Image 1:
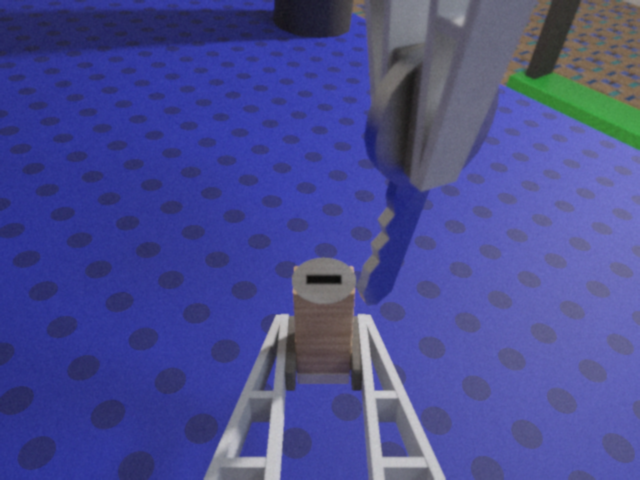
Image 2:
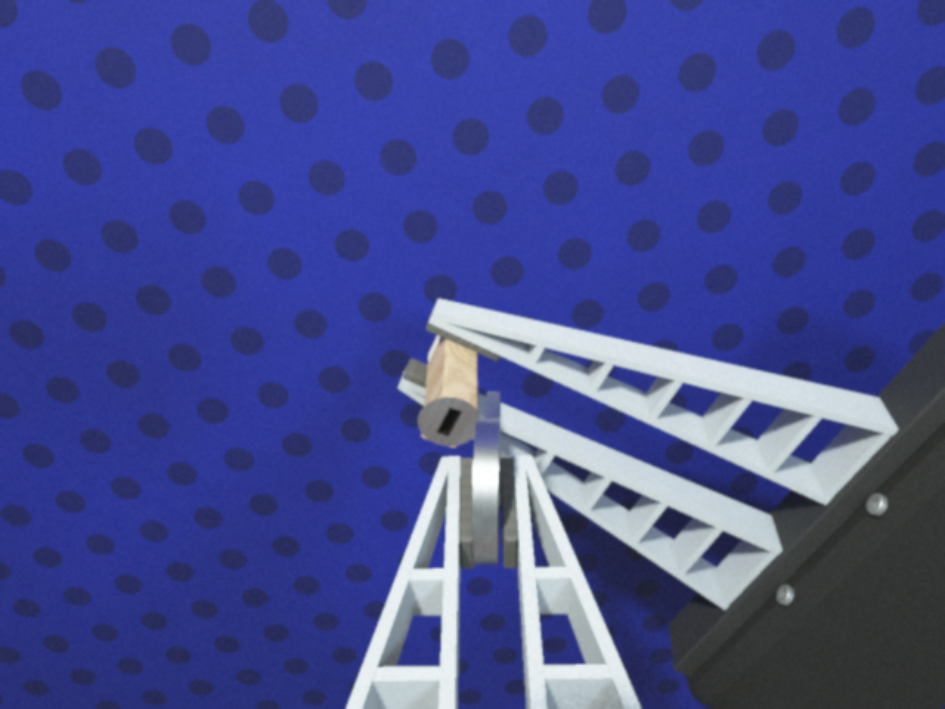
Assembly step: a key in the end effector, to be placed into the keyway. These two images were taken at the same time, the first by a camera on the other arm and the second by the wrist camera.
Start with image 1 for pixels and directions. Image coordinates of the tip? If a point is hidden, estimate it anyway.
(368, 301)

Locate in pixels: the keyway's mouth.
(323, 279)

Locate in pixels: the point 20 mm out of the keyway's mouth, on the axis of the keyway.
(324, 200)

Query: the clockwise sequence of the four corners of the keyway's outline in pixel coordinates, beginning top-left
(306, 274), (341, 274), (342, 284), (305, 284)

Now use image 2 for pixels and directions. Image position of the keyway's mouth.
(449, 422)

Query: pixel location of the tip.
(494, 402)

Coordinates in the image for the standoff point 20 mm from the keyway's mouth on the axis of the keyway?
(446, 489)

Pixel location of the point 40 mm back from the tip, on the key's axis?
(487, 499)

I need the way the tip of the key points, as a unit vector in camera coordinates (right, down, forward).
[0.05, -0.32, 0.95]

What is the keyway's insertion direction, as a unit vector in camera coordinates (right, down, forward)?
[0.00, -0.56, 0.83]

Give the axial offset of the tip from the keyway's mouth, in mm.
0.5 mm

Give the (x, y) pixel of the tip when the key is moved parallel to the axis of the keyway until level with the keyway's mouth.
(493, 401)

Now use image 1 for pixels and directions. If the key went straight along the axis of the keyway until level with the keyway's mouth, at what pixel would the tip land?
(368, 302)

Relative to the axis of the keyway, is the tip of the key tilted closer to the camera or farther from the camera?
Closer

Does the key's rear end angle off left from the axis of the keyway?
No

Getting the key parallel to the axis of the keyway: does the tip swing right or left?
Right

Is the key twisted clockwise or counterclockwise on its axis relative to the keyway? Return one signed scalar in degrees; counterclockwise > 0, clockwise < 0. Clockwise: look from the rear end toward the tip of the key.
25

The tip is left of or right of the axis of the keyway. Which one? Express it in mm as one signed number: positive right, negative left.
9.1

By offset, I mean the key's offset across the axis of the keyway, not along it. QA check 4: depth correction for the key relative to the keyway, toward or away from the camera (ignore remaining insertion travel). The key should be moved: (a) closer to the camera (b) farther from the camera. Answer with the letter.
b

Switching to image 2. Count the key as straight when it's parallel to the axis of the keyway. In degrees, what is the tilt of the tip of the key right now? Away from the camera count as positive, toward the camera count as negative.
+15°

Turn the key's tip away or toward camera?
toward
